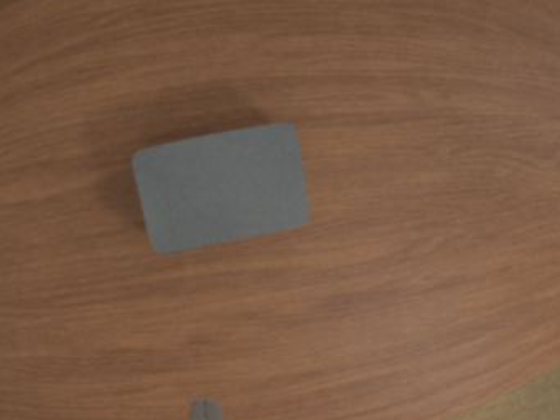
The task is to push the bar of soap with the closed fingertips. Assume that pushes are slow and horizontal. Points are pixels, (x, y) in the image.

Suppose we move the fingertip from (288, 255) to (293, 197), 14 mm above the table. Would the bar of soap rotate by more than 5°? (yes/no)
yes
